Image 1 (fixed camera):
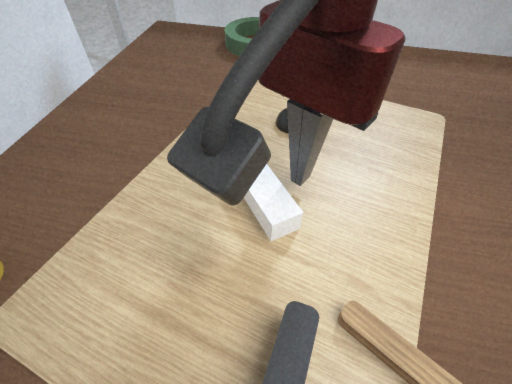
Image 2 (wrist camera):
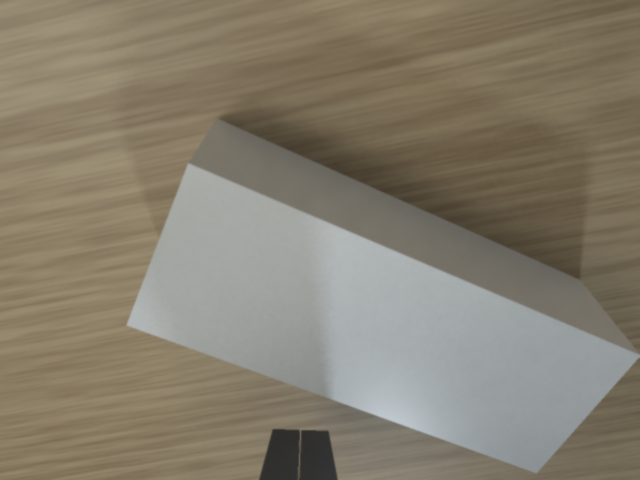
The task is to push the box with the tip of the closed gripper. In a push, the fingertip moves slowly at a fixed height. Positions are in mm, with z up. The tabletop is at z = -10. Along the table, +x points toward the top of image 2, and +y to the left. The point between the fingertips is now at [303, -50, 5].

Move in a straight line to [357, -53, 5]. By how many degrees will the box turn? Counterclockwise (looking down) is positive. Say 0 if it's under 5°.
-43
